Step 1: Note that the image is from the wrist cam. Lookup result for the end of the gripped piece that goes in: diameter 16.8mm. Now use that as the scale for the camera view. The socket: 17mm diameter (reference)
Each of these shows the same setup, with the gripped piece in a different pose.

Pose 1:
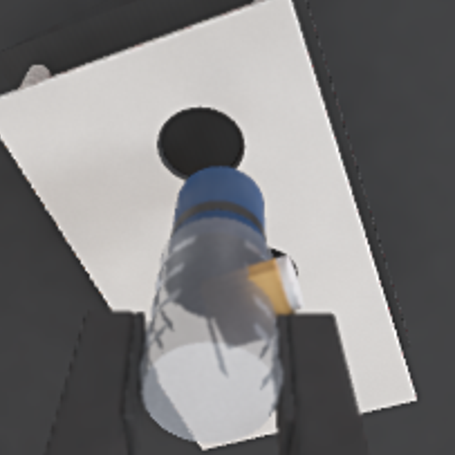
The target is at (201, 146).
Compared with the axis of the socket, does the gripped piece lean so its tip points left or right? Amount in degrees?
Right, 1.1 deg
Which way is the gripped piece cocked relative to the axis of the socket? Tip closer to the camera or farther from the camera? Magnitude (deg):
Farther, 6.8 deg
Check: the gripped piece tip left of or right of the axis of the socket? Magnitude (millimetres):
Right, 4 mm
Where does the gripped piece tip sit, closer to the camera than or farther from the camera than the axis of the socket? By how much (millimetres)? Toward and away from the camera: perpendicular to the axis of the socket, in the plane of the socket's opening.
Farther, 1 mm

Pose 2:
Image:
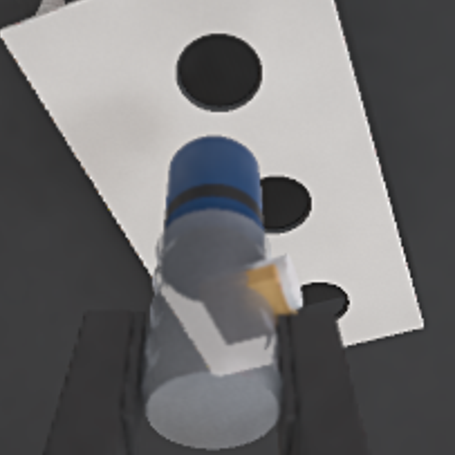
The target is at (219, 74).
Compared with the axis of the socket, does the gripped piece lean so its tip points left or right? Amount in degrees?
Left, 0.2 deg
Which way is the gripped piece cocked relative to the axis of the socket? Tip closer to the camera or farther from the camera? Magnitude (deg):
Closer, 0.1 deg
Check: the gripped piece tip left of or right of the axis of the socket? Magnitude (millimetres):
Left, 1 mm
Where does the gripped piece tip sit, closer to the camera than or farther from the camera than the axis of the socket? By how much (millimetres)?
Farther, 3 mm

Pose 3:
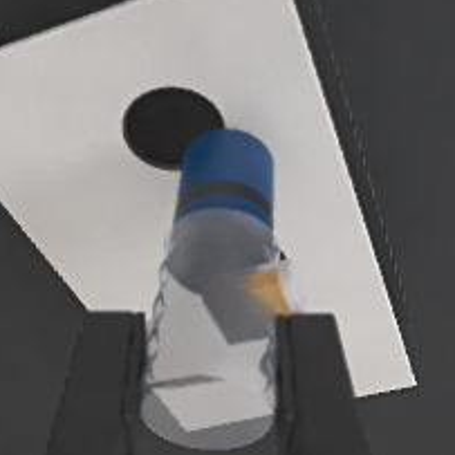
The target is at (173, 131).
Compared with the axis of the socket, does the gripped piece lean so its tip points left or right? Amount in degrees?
Right, 3.4 deg
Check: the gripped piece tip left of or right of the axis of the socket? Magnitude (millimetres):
Right, 10 mm
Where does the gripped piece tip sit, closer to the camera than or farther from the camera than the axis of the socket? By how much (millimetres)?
Farther, 5 mm

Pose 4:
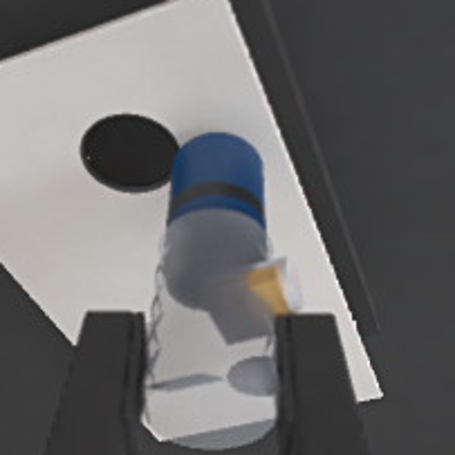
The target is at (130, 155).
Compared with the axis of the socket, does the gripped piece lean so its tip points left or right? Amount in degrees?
Right, 0.9 deg
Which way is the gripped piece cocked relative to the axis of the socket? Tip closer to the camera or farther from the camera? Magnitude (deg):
Farther, 1.6 deg
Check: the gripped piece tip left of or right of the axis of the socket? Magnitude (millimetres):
Right, 16 mm

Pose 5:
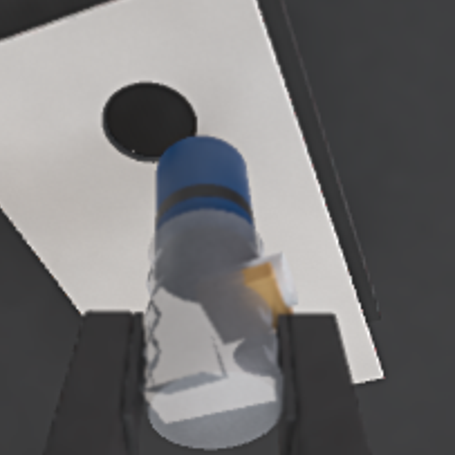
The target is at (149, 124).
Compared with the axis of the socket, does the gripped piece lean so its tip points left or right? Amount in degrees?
Left, 3.1 deg
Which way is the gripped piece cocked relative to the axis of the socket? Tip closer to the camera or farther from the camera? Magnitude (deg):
Farther, 1.3 deg
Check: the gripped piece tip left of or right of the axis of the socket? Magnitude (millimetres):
Right, 11 mm
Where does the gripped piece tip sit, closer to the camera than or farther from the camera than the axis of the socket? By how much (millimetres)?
Farther, 1 mm

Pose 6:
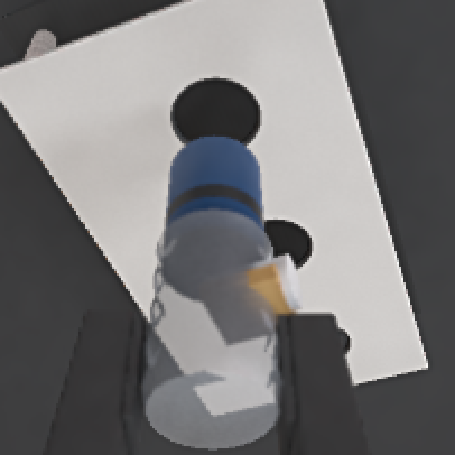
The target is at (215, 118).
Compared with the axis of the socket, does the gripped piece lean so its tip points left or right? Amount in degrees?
0.0 deg
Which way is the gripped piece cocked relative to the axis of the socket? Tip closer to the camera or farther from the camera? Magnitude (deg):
0.0 deg
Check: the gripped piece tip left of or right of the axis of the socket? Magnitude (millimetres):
0 mm
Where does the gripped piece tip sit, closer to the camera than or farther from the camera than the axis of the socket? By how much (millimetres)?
0 mm

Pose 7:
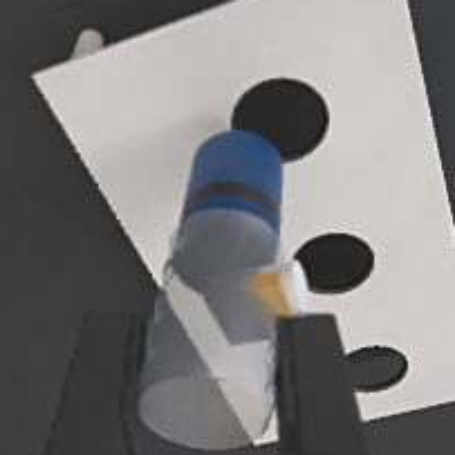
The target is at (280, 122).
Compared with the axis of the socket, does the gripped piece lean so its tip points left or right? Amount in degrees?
Right, 6.3 deg
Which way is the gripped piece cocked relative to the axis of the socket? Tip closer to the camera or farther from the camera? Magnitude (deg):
Closer, 3.7 deg
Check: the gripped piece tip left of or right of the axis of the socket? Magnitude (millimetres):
Left, 8 mm
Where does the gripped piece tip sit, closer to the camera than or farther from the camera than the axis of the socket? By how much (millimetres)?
Farther, 3 mm

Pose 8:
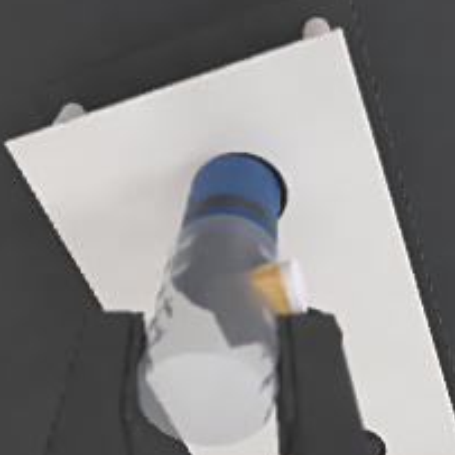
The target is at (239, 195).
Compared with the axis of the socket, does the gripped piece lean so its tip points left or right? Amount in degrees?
Left, 0.4 deg
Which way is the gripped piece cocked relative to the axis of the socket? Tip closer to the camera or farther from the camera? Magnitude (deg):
Closer, 1.0 deg
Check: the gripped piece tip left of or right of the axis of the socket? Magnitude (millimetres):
Left, 1 mm
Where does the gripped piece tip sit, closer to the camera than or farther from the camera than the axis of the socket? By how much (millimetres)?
Closer, 2 mm
